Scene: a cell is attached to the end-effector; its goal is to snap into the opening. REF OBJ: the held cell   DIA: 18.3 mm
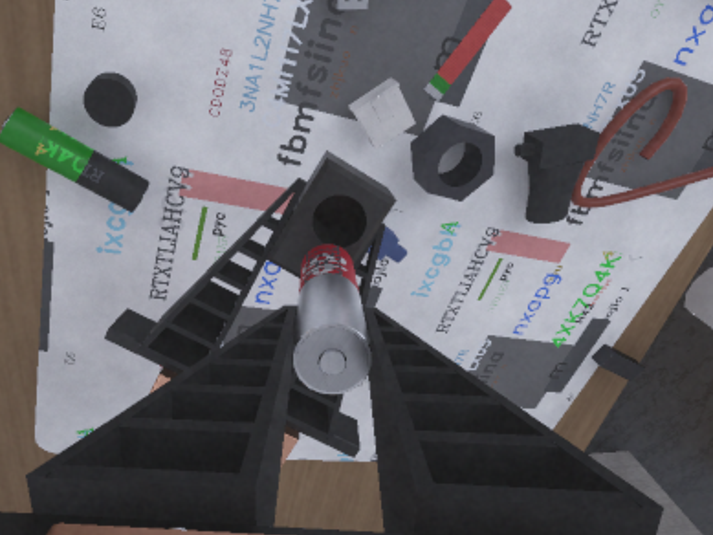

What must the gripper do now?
Shift the cell 5.3 mm right and 15.8 mm towards the camera. Then push it straight in.
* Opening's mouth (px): (339, 221)
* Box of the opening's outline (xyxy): [312, 195, 366, 247]
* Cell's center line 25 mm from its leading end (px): (328, 295)
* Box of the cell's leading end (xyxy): [301, 243, 353, 292]
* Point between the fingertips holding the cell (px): (330, 313)
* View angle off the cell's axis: 19°
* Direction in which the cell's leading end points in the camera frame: [0.03, -0.30, 0.95]
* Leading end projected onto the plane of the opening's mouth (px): (327, 265)
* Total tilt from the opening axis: 1°
